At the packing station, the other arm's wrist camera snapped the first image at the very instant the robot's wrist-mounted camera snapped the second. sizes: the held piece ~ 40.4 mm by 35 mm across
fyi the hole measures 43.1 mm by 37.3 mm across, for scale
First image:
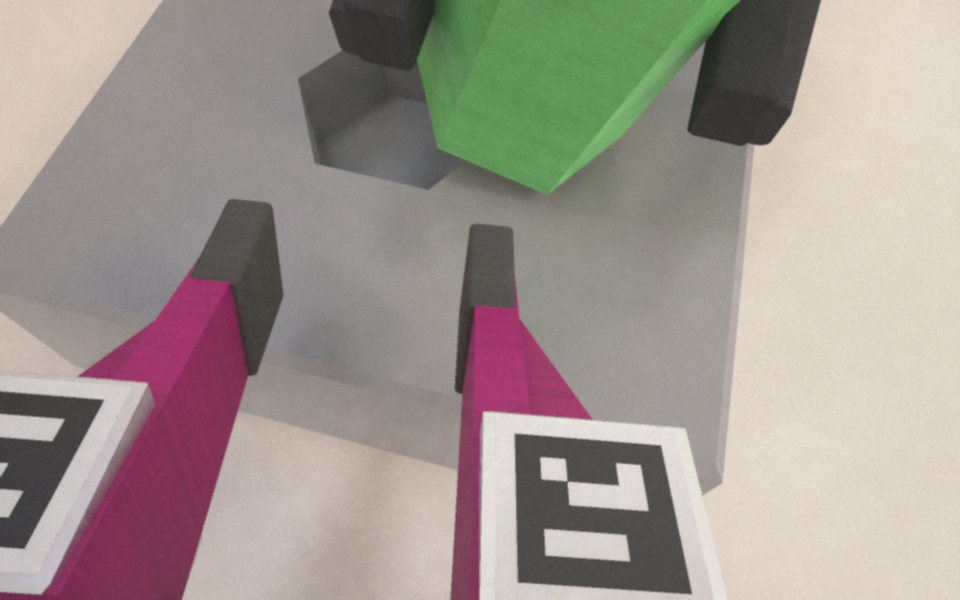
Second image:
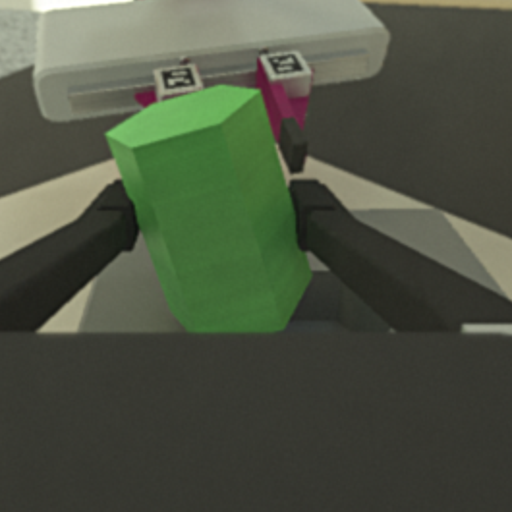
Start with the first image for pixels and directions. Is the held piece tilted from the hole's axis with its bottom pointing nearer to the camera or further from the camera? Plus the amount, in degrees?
further, 9°

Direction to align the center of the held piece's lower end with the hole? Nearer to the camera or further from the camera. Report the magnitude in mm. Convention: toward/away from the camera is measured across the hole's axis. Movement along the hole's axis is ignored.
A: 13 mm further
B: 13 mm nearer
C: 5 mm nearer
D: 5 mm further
D

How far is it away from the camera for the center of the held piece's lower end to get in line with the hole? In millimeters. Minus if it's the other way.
5
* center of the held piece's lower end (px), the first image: (519, 92)
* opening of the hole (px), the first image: (403, 101)
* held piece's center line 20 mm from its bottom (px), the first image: (563, 15)
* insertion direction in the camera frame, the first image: [-0.02, 0.46, 0.89]
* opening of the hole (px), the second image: (319, 313)
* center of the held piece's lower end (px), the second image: (240, 293)
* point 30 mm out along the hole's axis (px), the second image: (326, 221)
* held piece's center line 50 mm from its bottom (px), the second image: (186, 126)
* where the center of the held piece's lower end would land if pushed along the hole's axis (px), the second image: (240, 316)
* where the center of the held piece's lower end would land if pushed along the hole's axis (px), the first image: (516, 123)

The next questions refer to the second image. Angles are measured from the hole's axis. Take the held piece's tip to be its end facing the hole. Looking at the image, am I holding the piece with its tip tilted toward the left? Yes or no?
No

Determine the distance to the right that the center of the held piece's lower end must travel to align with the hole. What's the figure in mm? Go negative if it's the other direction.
22

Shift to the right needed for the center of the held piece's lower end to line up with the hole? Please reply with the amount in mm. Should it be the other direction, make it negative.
22
